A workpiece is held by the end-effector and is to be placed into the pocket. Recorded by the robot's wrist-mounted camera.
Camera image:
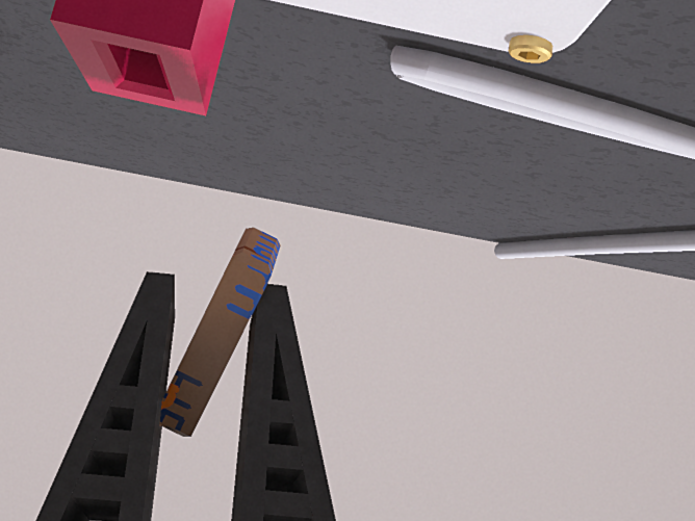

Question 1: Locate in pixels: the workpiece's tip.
(260, 244)
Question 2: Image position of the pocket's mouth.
(135, 72)
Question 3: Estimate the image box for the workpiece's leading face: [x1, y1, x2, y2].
[242, 227, 277, 264]
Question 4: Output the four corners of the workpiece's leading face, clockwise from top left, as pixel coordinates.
(253, 227), (277, 238), (268, 264), (242, 252)
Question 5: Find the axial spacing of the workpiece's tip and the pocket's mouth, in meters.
0.0153 m
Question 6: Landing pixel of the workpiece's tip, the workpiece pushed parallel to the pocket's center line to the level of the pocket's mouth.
(289, 120)
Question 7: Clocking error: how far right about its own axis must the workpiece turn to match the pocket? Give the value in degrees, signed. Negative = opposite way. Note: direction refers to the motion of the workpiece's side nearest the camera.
-3
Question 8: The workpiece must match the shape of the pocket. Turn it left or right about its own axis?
left
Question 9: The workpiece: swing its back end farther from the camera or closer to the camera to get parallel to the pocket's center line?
closer
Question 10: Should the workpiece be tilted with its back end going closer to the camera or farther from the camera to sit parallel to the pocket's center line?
closer
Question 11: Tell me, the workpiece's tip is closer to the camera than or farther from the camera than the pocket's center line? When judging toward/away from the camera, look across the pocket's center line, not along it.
farther
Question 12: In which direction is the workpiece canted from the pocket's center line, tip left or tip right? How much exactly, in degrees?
right, 11 degrees
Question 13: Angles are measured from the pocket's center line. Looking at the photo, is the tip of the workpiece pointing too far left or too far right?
It's pointing too far right.
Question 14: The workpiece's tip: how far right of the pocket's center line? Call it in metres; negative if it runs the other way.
0.0186
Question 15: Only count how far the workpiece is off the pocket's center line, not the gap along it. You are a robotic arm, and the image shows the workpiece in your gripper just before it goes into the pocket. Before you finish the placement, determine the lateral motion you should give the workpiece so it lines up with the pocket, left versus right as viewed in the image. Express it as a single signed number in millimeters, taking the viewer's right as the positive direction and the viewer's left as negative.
-18.6 mm
